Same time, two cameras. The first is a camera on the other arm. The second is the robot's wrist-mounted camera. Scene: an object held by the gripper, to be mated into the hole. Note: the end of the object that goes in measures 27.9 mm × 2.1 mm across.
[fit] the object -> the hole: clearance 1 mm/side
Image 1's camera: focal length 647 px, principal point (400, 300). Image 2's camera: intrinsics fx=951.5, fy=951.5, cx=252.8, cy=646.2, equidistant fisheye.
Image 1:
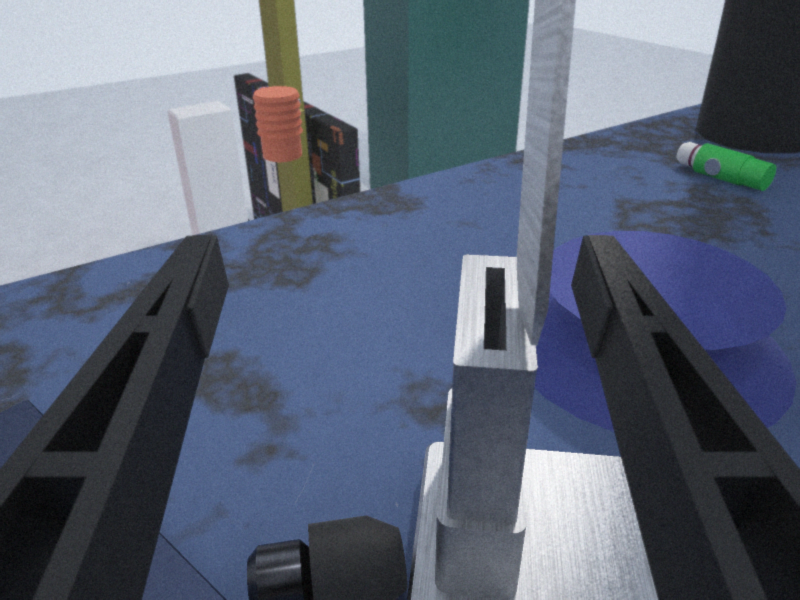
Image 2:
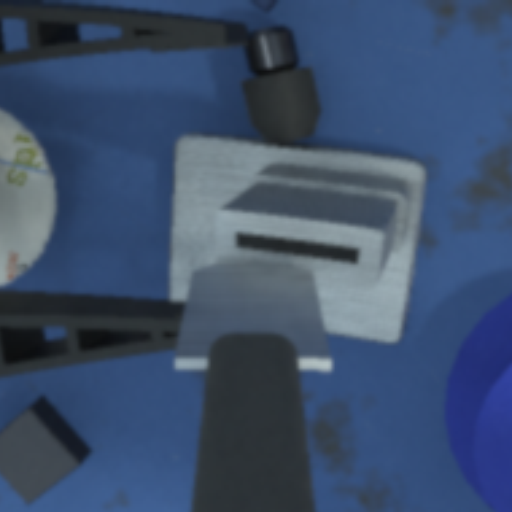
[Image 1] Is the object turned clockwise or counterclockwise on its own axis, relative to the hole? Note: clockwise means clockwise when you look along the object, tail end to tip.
Counterclockwise

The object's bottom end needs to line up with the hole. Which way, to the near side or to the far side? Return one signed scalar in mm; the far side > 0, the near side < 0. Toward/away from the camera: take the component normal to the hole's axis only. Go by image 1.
9.4

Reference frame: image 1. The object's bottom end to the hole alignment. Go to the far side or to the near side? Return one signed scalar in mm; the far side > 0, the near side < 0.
9.4

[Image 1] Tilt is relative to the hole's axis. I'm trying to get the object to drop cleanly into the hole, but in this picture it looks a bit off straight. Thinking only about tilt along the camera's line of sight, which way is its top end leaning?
Away from the camera

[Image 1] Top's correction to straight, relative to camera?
13° toward the camera.

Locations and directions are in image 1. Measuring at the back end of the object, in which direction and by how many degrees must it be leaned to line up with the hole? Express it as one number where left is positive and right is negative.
-2°

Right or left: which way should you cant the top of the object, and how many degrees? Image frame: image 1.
Right, 2 degrees

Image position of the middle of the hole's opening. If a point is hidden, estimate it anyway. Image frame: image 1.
(495, 304)

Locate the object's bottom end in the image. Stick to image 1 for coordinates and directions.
(527, 325)

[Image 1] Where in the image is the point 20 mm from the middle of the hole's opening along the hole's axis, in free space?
(503, 211)

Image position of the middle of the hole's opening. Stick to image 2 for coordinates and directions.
(297, 247)

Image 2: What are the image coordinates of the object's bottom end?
(252, 266)

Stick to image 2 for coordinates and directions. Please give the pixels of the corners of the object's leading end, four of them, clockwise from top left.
(212, 264), (292, 265), (292, 269), (212, 268)

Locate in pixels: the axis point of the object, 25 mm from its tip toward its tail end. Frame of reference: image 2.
(252, 297)

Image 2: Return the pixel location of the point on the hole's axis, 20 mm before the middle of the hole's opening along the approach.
(279, 268)

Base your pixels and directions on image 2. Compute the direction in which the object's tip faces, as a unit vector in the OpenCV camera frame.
[0.00, -0.62, 0.78]

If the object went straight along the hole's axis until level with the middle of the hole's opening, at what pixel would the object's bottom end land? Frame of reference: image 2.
(254, 264)

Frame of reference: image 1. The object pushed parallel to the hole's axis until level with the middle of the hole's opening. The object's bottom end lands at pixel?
(525, 335)
